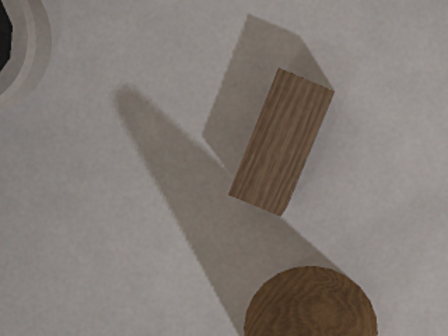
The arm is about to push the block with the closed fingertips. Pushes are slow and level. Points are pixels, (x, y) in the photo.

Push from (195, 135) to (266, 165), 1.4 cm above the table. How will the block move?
It slides, and turns counterclockwise by about 25° (seen from above).

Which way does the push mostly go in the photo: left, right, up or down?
right
